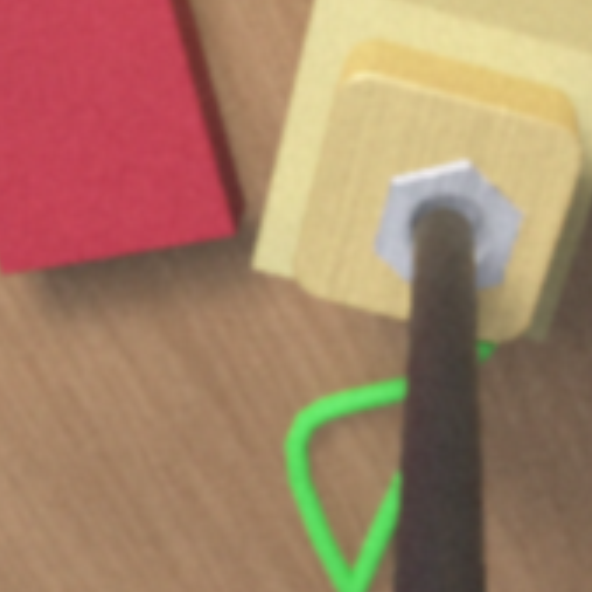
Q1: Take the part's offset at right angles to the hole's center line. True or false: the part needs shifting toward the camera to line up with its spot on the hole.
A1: False
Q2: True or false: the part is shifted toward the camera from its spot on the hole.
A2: True
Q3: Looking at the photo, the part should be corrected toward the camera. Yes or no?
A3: No
